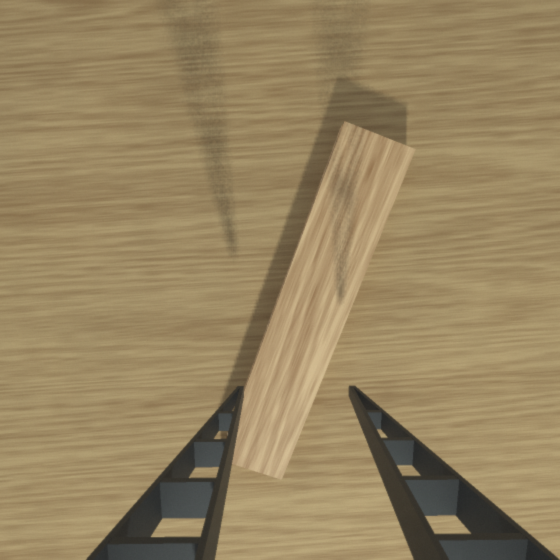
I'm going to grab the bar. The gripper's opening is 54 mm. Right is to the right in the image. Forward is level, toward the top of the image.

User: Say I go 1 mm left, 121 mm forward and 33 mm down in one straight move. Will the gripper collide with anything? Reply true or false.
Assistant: true
